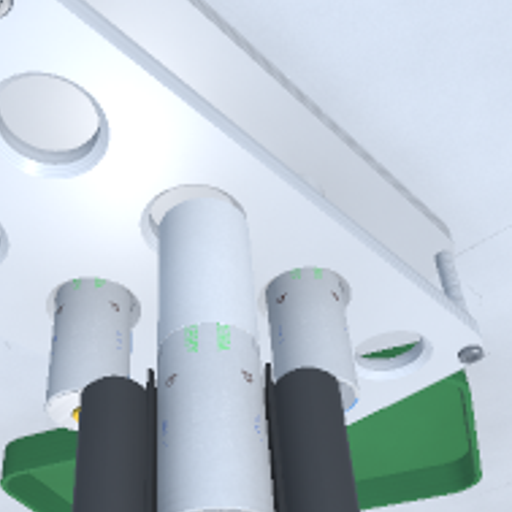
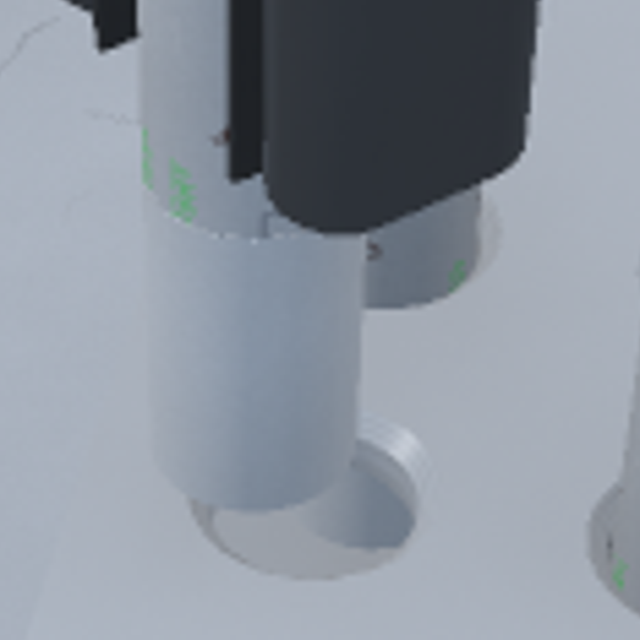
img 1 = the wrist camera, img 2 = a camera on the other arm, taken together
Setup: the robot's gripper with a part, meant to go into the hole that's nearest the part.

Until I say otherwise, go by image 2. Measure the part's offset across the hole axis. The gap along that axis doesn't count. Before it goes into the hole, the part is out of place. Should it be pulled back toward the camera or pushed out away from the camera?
Pushed out

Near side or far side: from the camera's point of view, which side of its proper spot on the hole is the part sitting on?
Near side

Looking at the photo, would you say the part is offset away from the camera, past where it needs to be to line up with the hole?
No

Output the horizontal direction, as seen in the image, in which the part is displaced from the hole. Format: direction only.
left

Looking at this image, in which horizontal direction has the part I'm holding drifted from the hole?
To the left.
